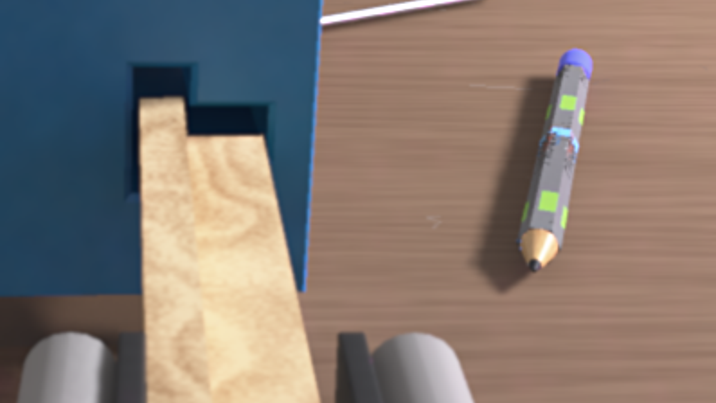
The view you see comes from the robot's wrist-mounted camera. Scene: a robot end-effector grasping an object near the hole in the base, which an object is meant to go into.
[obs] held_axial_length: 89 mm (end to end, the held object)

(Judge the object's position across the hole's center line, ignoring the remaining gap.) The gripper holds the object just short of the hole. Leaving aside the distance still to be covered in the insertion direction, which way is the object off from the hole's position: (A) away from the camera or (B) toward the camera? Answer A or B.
A
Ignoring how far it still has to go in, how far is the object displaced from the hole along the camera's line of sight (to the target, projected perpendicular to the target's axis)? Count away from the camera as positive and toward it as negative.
+2 mm
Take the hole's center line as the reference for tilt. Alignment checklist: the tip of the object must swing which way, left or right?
left
